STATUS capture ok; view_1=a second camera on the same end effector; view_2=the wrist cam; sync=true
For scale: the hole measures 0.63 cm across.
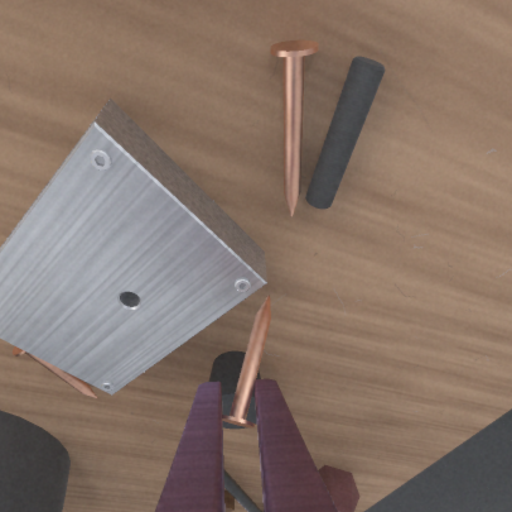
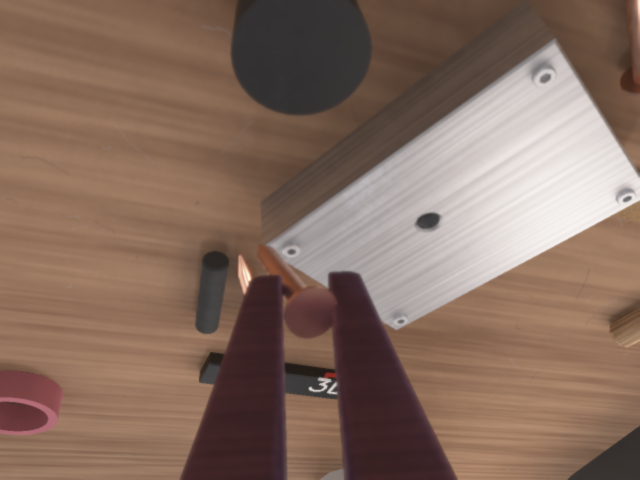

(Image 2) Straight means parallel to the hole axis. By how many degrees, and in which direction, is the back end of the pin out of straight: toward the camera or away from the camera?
25°, toward the camera

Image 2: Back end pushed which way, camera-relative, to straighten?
Away from the camera.

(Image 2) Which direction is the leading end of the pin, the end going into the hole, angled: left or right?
left

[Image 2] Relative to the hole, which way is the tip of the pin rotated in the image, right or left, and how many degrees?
Left, 19 degrees
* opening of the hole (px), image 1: (129, 300)
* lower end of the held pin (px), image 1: (268, 295)
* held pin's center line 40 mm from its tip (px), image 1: (237, 418)
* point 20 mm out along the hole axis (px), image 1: (117, 345)
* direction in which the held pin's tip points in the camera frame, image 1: [0.24, -0.94, 0.24]
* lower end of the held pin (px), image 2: (259, 245)
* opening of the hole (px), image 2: (428, 222)
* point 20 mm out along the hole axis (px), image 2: (447, 282)
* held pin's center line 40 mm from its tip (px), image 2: (310, 310)
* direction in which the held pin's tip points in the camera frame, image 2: [-0.35, -0.33, 0.88]
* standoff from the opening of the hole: 1.6 mm
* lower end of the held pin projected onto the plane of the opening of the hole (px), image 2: (259, 240)
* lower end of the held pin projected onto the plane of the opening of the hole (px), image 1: (268, 292)
